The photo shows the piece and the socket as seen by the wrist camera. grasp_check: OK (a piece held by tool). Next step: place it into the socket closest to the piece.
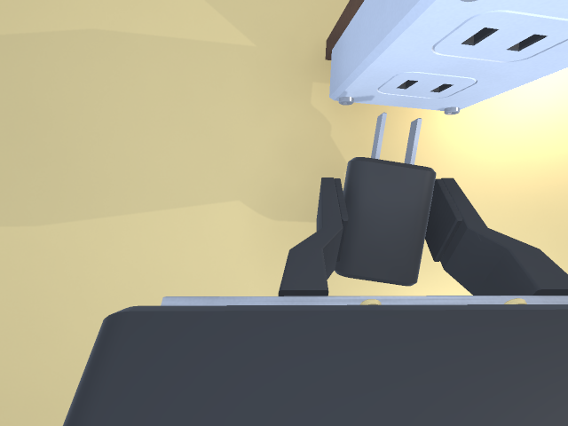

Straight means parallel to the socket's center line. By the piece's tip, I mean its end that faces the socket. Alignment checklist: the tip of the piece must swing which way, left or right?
left
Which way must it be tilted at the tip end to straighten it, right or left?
left
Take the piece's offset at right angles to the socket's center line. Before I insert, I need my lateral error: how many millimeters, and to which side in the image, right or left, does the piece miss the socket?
7.6 mm, left
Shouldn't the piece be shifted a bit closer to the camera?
Yes
